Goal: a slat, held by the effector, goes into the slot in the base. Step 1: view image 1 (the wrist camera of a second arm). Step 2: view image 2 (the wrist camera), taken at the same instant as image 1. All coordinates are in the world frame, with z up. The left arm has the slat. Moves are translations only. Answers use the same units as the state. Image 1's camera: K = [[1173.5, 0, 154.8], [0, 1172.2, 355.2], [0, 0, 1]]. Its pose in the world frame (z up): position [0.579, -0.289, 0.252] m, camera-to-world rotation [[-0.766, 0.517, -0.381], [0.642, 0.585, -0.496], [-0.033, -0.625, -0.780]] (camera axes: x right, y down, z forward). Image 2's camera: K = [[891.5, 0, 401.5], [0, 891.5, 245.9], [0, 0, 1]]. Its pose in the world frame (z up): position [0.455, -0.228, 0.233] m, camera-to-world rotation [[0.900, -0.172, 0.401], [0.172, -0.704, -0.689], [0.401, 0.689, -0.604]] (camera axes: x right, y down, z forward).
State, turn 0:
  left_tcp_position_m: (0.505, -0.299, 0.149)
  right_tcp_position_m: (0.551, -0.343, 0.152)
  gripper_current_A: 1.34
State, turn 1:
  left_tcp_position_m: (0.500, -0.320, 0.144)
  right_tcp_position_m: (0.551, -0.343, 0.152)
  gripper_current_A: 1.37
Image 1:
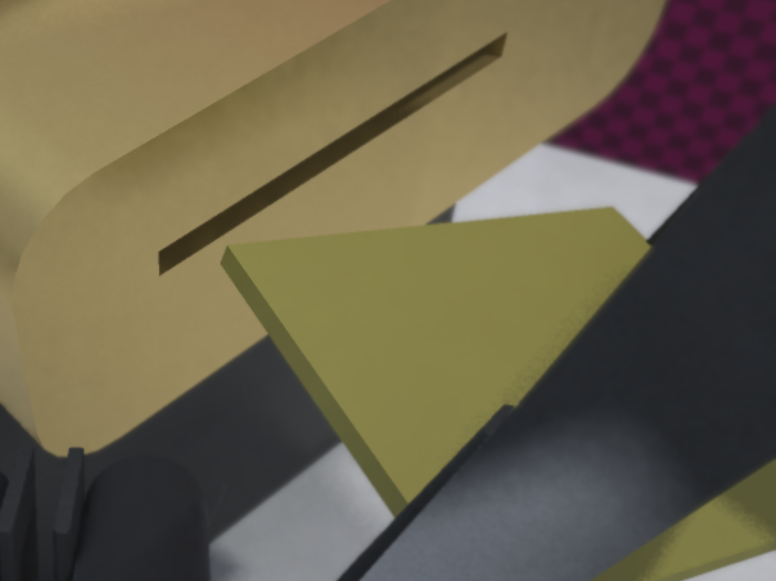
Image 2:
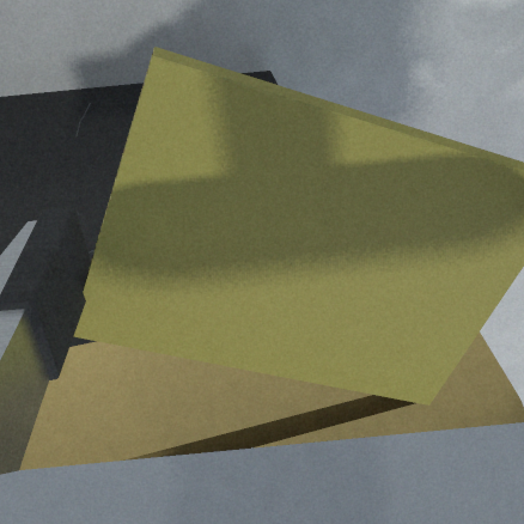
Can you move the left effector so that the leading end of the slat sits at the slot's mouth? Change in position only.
(-0.001, -0.016, 0.002)
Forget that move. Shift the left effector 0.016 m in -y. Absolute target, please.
(0.500, -0.336, 0.144)
